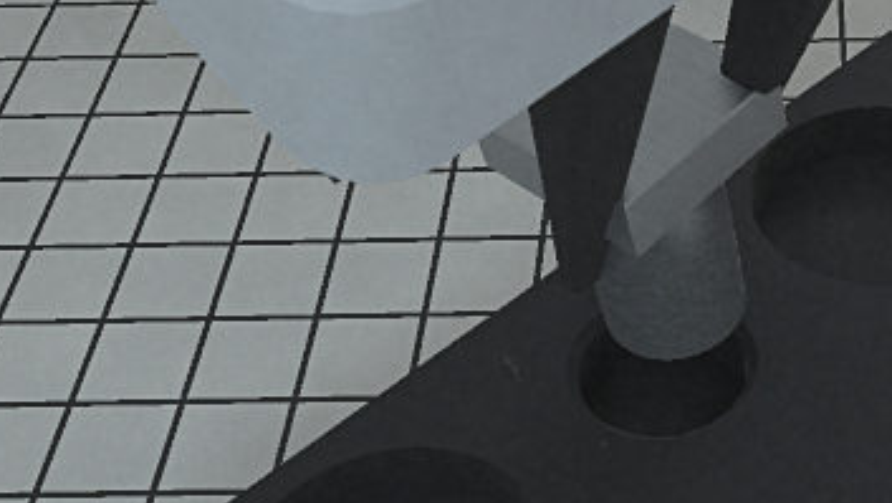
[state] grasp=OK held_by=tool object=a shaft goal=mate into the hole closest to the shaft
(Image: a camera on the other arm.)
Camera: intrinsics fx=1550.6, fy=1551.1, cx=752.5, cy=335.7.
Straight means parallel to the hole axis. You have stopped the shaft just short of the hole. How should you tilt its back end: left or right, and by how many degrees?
Right, 6°
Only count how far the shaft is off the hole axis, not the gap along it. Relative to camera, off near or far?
Far
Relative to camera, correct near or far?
Near
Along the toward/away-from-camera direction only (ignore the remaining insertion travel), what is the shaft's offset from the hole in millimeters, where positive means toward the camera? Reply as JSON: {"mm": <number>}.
{"mm": -6.0}
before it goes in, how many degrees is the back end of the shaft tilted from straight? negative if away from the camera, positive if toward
+2°
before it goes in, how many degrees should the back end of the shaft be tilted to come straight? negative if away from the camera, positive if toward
-2°
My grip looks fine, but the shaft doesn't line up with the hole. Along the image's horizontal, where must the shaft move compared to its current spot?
To the left of it.
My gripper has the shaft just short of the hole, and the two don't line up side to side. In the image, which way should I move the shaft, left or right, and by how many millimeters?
Left, 3.8 mm
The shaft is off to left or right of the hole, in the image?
Right
